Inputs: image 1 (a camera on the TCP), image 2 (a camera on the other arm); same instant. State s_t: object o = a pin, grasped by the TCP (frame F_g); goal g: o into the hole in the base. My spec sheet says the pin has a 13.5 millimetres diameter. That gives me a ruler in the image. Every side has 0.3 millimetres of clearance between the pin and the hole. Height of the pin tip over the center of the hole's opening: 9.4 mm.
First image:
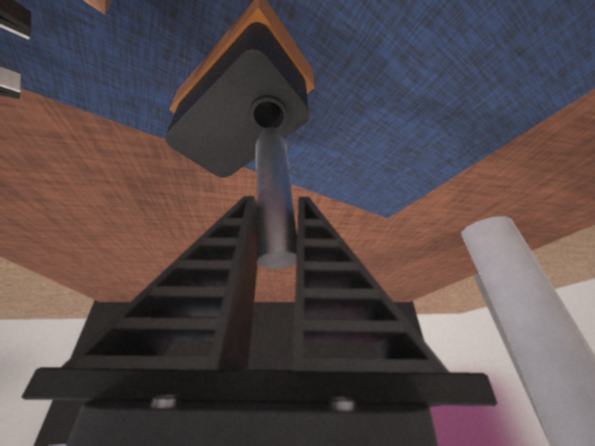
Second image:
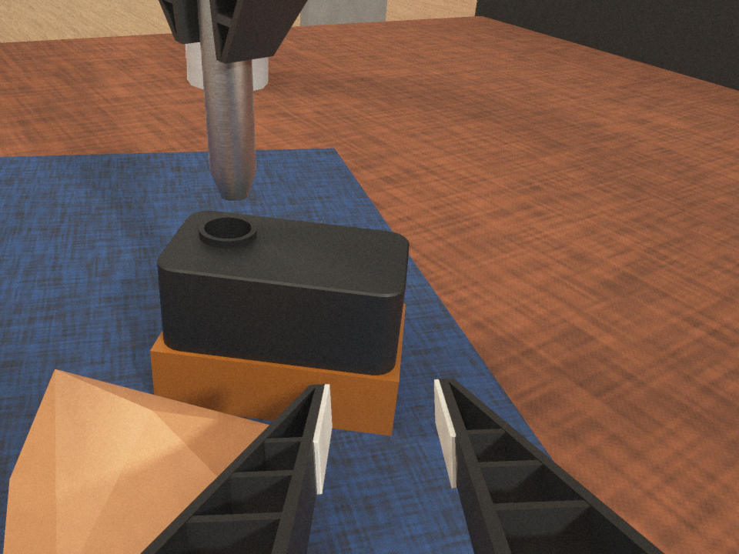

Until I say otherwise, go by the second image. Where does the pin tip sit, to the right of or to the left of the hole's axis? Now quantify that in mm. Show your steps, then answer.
Tip at (234, 195), hole at (227, 227)
Gap along the axis ≈ 9.4 mm
Pushed straight in, it lands at (235, 223)
Its miss has a component of 7.4 px right
Scale that way ≈ 3.36 px/mm
Offset = 7.4 / 3.36 = 2.2 mm
Answer: Right, 2.2 mm

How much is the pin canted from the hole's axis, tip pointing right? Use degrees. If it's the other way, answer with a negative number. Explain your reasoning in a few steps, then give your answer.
Tip at (234, 195)
30 mm back along its center line: (228, 94)
If it were straight, that would be at (233, 95)
The difference has a component of 4.2 px left
At about 3.69 px/mm, that's 4.2 / 3.69 = 1.1 mm
Its back end leans asin(1.1 / 30) = 2° that way, so its tip points right
Answer: 2

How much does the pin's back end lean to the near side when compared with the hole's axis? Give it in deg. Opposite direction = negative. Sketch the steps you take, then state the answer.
Tip at (234, 195)
30 mm back along its center line: (228, 94)
If it were straight, that would be at (233, 95)
The difference has a component of 1.7 px to the far side
At about 1.07 px/mm, that's 1.7 / 1.07 = 1.6 mm
Its back end leans asin(1.6 / 30) = 3° that way, so its tip points to the near side
Answer: -3

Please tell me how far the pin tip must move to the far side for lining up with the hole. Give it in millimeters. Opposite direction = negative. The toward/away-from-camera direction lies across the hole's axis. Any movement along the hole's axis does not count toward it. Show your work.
The second image: tip at (234, 195), hole at (227, 227)
The first image: tip at (270, 135), hole at (268, 116)
Let g be the gap along the axis, d the offset away from the second image's camera, and s the offset to the right in the second image
s ≈ 2.2 mm
In the second image it looks 9.5 mm out along the axis: 0.89 g + 0.45 d = 9.5
In the first image it looks 1.2 mm across the axis (right is positive): 0.88 d - 0.47 s = 1.2
Solving: g = 9.4 mm, d = 2.5 mm
Answer: -2.5

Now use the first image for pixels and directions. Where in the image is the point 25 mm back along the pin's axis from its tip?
(273, 175)

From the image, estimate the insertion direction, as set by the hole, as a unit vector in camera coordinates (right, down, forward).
[-0.05, -0.85, 0.53]

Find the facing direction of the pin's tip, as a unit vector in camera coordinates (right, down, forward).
[-0.11, -0.84, 0.53]

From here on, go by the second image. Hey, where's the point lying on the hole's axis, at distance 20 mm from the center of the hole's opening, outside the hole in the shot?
(226, 165)

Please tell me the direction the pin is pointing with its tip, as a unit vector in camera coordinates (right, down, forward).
[-0.04, 0.88, 0.47]

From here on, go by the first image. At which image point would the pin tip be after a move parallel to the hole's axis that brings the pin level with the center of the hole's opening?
(271, 122)
